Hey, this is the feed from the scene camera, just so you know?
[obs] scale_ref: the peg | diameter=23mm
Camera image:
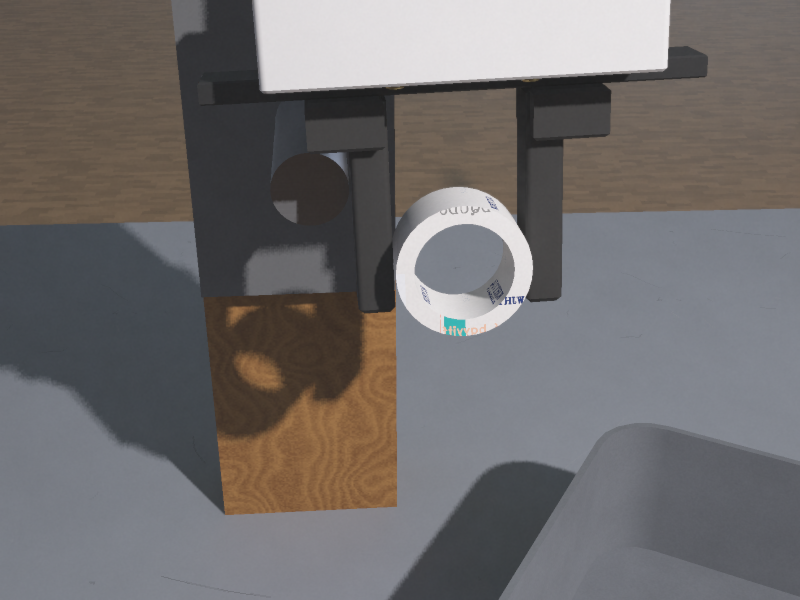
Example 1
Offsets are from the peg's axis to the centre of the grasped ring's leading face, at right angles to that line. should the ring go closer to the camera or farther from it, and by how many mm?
closer to the camera, 17.4 mm
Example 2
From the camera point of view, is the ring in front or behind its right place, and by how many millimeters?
Behind, 17.4 mm
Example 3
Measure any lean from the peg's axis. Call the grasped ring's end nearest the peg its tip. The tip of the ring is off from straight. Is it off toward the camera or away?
away
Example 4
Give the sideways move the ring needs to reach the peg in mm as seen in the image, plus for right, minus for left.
-39.4 mm
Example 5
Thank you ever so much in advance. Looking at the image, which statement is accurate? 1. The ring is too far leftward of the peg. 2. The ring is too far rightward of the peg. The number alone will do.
2
